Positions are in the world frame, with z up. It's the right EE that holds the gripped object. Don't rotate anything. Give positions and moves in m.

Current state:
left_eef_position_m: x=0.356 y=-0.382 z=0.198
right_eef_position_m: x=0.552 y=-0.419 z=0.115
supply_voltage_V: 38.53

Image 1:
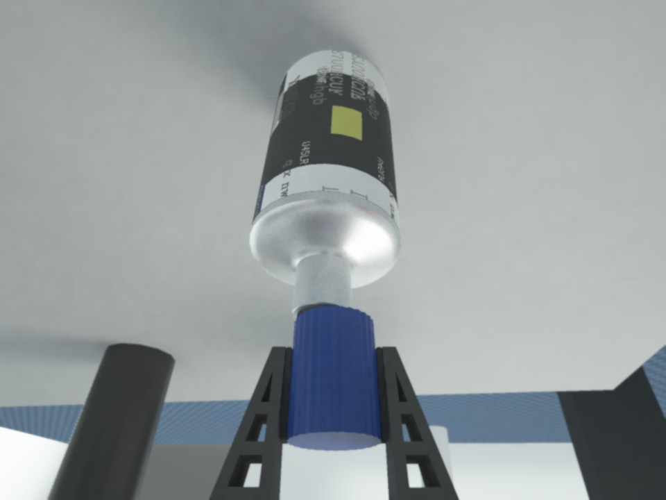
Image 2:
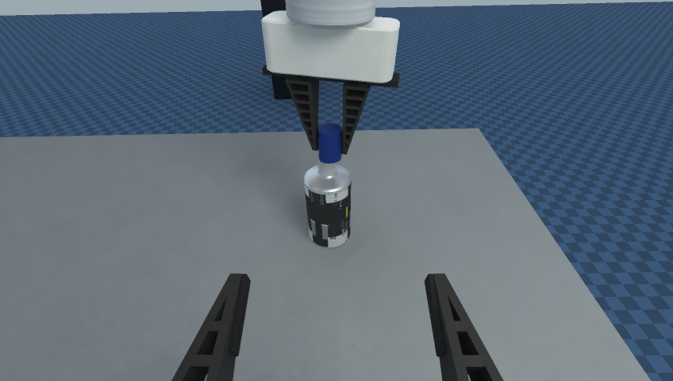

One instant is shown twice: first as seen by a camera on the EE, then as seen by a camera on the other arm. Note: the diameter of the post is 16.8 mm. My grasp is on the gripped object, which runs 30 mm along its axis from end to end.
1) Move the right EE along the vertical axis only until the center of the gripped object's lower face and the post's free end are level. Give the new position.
x=0.552 y=-0.419 z=0.113
